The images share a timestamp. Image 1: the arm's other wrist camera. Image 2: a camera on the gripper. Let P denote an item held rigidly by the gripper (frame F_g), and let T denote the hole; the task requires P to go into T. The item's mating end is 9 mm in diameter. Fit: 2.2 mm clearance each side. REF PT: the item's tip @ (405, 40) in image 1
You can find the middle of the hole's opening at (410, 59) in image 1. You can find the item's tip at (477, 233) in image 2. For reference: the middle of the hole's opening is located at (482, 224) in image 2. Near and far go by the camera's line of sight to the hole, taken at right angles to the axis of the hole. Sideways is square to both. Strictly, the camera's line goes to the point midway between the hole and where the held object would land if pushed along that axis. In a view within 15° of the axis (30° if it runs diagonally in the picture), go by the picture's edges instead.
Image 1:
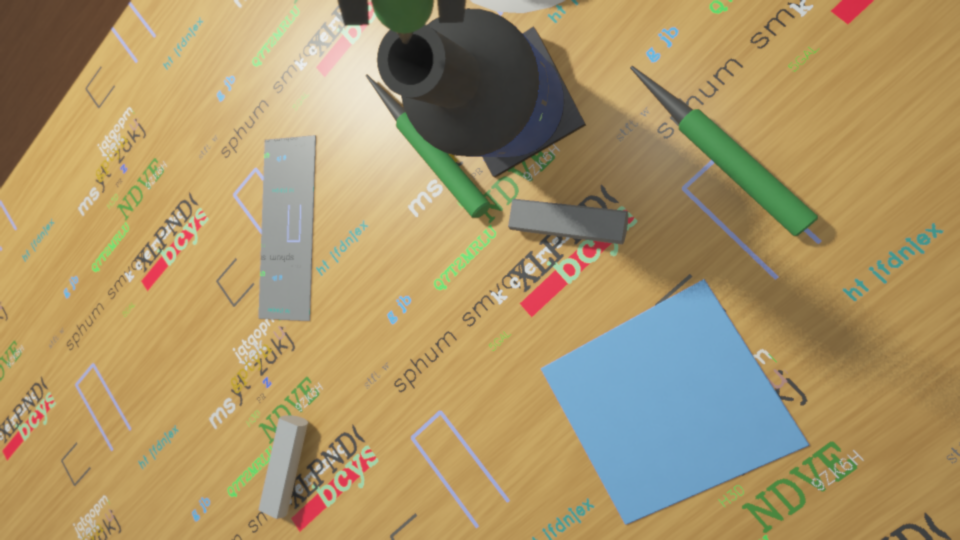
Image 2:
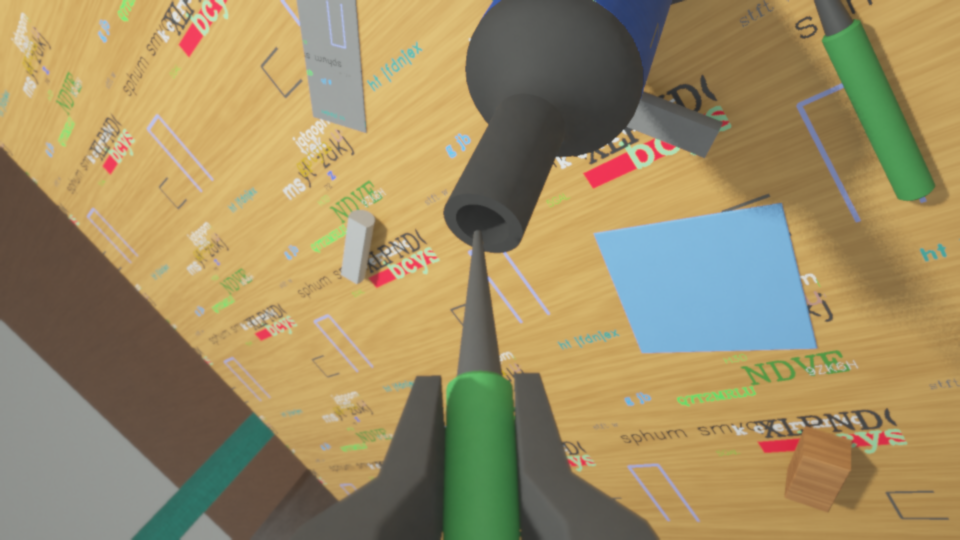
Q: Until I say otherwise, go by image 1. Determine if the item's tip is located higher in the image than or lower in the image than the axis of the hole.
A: higher
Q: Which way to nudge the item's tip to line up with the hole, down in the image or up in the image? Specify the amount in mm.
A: 4 mm down
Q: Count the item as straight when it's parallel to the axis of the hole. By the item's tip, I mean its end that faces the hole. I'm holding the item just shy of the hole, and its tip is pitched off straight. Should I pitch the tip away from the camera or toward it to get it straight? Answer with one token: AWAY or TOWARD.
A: TOWARD
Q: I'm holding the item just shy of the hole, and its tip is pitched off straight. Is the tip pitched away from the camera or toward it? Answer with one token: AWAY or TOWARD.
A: AWAY
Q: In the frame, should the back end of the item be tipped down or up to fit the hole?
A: down
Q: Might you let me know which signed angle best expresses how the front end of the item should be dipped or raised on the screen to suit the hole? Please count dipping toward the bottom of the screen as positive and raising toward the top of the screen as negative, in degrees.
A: -9°
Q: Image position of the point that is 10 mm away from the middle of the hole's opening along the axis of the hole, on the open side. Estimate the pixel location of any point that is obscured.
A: (396, 53)
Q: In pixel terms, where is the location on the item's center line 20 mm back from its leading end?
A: (404, 22)
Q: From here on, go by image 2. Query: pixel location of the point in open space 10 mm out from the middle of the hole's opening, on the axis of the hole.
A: (467, 256)
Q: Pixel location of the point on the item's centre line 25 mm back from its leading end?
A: (479, 328)
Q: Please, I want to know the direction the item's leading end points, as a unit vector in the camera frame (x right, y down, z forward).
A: [-0.01, -0.80, 0.60]
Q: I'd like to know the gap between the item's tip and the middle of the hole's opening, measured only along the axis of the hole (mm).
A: 6
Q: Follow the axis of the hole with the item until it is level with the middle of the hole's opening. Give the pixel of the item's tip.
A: (486, 215)
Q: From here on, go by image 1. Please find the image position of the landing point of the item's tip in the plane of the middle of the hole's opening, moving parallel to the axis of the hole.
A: (413, 44)
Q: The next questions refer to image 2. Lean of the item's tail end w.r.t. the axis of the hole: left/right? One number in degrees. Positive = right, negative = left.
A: 20
